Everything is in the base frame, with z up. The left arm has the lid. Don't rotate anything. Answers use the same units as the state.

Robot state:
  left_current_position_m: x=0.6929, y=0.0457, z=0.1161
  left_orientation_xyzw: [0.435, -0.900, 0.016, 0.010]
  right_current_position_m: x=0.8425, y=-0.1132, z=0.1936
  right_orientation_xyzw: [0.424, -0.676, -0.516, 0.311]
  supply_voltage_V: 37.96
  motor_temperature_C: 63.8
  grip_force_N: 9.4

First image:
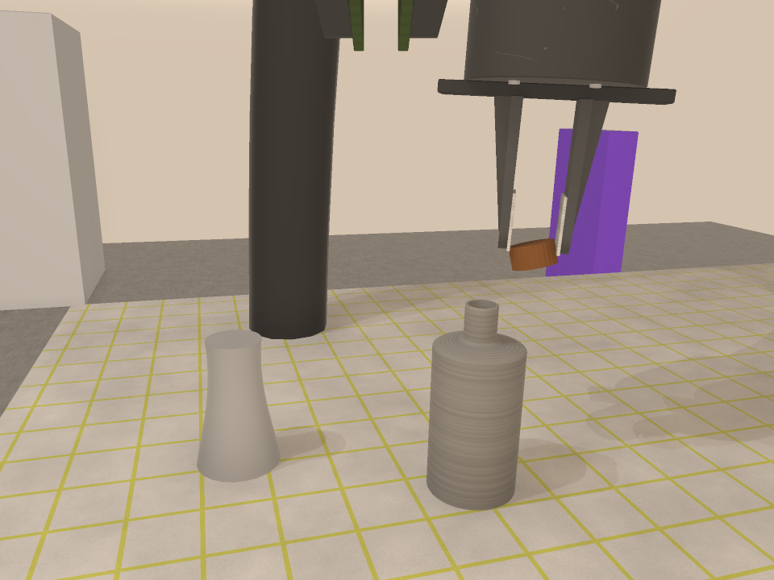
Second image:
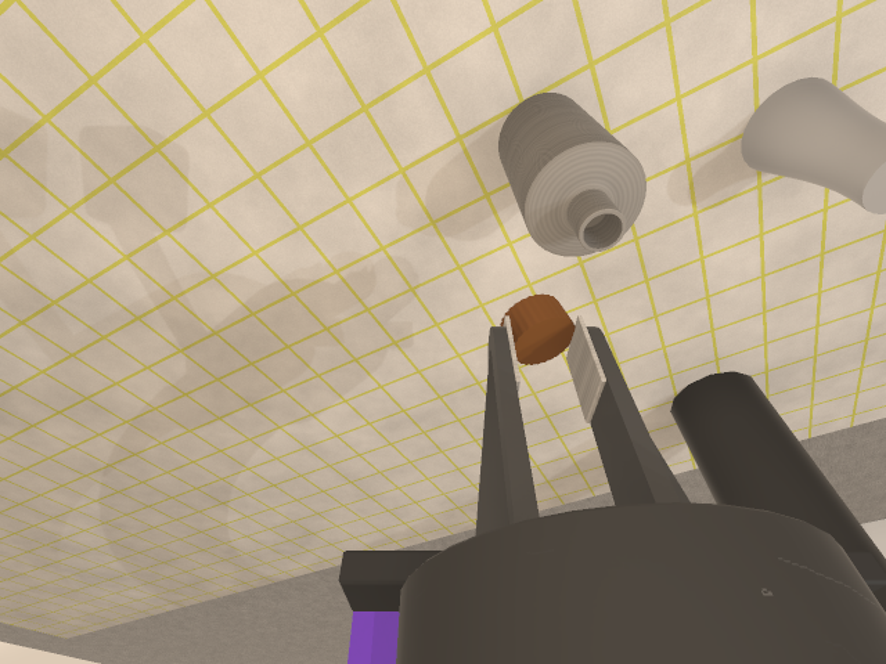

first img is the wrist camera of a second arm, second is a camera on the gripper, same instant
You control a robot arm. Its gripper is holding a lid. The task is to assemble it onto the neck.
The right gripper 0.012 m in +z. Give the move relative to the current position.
x=0.0000, y=0.0000, z=0.0120
